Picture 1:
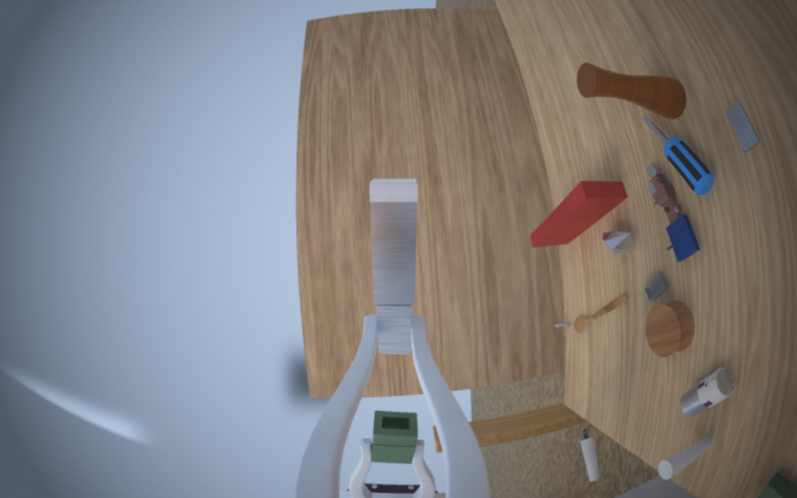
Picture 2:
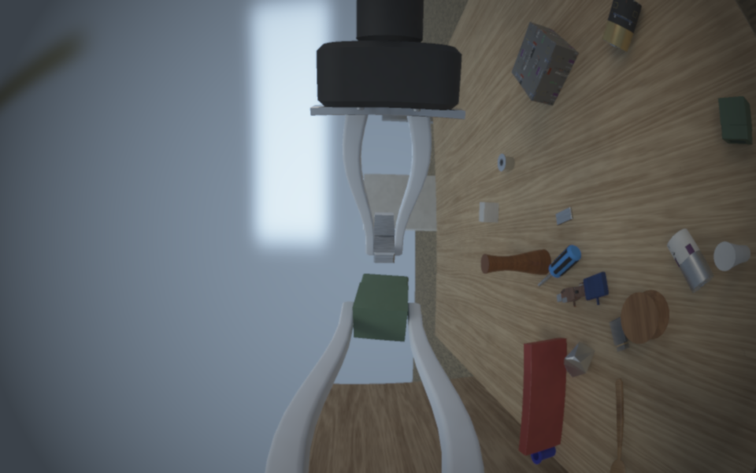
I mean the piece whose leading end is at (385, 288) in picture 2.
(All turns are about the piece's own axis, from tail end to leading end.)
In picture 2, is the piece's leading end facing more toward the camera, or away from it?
Away
